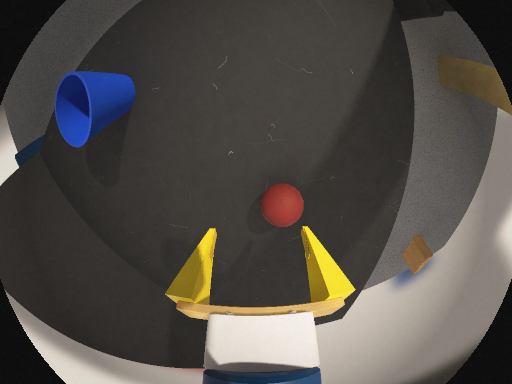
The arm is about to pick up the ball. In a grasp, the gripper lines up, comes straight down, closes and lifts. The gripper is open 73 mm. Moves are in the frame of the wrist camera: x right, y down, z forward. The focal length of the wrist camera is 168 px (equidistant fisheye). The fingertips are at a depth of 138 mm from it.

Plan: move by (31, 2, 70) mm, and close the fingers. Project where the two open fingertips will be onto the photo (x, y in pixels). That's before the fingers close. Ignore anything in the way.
(253, 220) and (310, 218)

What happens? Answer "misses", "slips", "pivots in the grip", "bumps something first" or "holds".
slips

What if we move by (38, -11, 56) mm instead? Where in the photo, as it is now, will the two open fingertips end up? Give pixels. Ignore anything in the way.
(259, 211) and (319, 209)

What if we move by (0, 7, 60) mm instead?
(227, 225) and (288, 224)

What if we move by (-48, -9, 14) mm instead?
(173, 216) and (245, 216)

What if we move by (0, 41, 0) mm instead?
(218, 274) and (298, 272)

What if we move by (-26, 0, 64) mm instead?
(207, 218) and (266, 218)

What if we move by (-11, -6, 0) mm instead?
(203, 224) and (289, 223)

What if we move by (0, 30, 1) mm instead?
(218, 263) and (299, 261)

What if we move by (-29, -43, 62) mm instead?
(204, 184) and (263, 182)
